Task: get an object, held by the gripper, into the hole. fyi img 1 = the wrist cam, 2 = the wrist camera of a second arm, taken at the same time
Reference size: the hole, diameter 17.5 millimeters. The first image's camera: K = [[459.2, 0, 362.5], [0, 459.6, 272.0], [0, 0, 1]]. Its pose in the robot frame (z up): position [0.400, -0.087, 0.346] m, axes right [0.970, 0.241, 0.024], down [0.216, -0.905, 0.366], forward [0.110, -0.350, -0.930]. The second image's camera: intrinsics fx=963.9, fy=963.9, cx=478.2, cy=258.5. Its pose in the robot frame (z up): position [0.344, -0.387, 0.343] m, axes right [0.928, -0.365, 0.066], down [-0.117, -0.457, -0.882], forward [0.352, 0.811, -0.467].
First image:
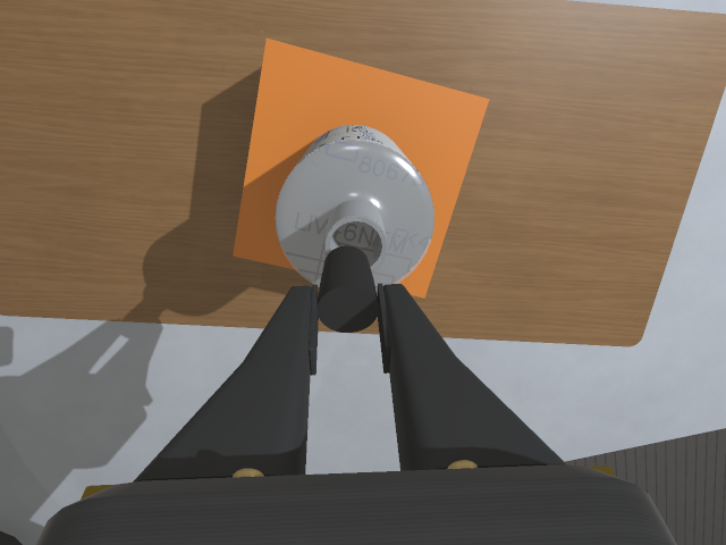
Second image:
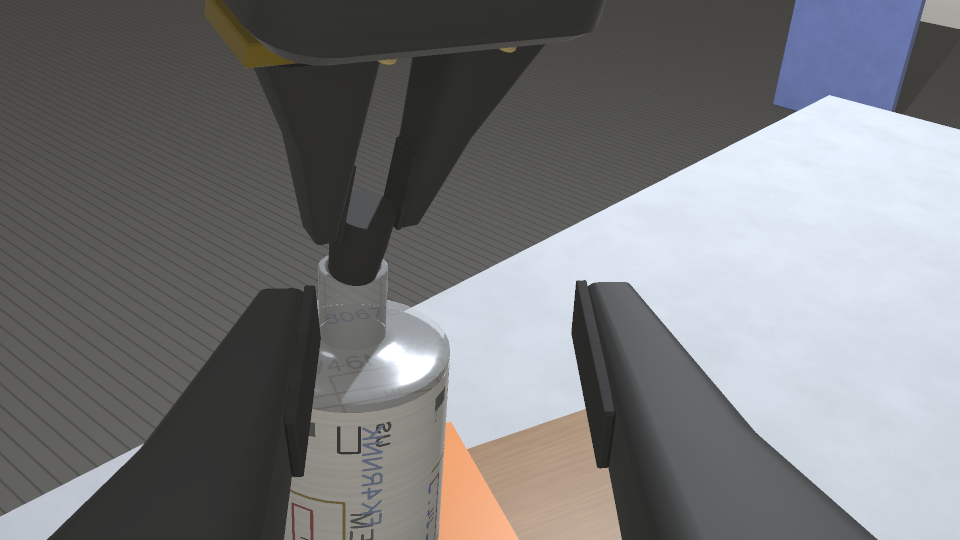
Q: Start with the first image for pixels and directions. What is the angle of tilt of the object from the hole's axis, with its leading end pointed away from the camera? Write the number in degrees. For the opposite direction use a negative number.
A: -15

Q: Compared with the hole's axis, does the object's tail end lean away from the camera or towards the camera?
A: Away

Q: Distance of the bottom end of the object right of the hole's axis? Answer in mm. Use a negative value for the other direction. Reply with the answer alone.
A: -3.1

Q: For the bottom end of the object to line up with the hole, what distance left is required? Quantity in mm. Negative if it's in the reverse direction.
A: -3.1
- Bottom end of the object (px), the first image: [346, 264]

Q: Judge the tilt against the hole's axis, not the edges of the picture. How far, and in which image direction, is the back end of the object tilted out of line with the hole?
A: 2° to the right

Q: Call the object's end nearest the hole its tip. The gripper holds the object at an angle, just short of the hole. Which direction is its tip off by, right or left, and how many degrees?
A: Left, 2 degrees
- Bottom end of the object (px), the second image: [352, 269]
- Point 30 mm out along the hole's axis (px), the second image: [353, 175]
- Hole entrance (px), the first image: [355, 246]
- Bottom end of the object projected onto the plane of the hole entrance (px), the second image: [352, 275]
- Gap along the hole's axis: 2.1 mm
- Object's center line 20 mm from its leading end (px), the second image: [363, 217]
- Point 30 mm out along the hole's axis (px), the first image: [356, 281]
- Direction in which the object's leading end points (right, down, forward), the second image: [-0.23, 0.75, 0.62]
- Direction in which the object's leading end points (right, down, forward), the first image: [-0.05, -0.59, 0.80]
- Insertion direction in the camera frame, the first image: [-0.02, -0.37, 0.93]
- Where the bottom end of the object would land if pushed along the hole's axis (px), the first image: [346, 262]
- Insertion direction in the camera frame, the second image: [-0.07, 0.88, 0.47]
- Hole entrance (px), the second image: [353, 265]
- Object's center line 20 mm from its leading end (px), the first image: [347, 303]

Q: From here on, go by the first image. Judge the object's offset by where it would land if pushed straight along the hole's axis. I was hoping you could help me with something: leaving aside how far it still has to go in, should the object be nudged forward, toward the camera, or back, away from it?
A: forward

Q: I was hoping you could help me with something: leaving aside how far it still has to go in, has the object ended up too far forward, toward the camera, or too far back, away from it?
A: back

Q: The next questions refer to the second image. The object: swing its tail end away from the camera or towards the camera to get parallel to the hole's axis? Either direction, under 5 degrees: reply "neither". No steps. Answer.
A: Away
